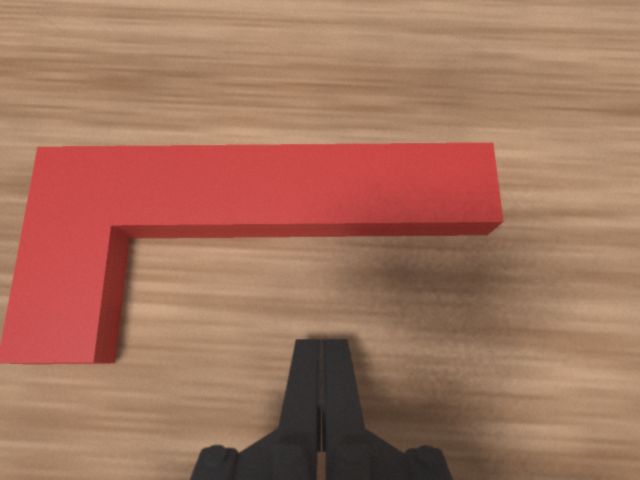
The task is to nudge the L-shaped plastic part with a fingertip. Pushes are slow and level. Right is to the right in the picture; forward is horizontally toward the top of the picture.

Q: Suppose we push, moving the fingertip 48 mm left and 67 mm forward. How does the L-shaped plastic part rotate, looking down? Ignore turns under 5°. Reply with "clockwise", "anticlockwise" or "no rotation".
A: no rotation

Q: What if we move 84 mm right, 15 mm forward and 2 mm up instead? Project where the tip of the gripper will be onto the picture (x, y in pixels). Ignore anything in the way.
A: [594, 311]
